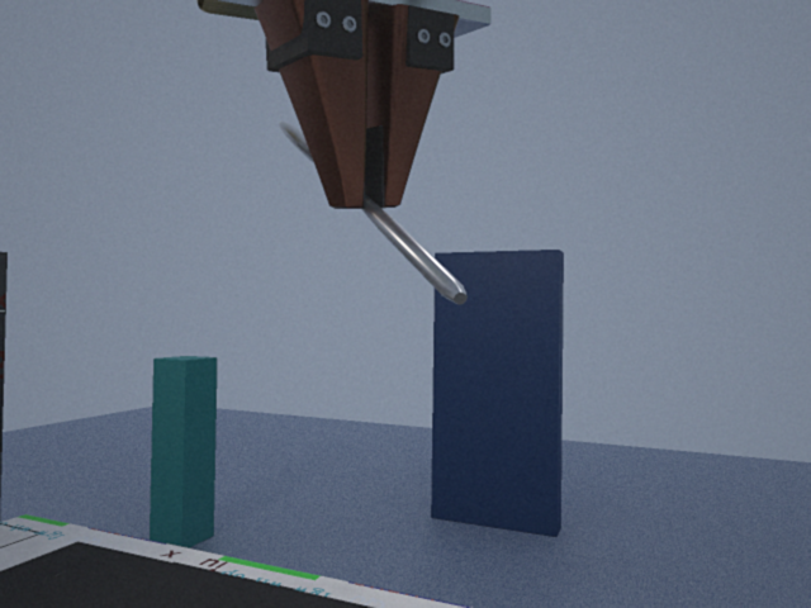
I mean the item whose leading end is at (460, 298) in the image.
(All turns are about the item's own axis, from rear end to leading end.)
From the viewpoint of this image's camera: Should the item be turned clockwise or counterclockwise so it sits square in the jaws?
Counterclockwise
